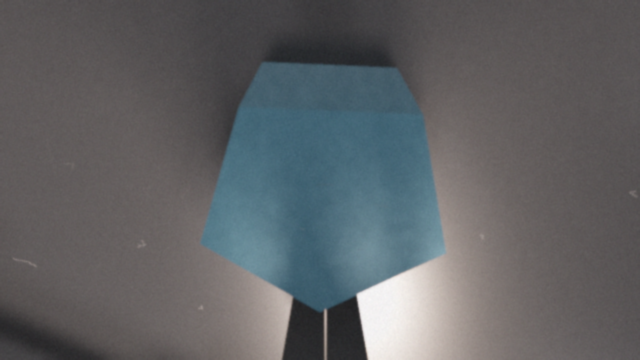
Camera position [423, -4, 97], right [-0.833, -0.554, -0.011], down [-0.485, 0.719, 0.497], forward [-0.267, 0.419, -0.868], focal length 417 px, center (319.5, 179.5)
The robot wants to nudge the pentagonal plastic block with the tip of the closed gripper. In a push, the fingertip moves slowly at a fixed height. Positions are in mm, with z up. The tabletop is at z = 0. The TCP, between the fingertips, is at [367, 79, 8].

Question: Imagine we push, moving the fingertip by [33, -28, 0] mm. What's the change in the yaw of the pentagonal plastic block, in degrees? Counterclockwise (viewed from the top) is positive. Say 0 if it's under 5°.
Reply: -23
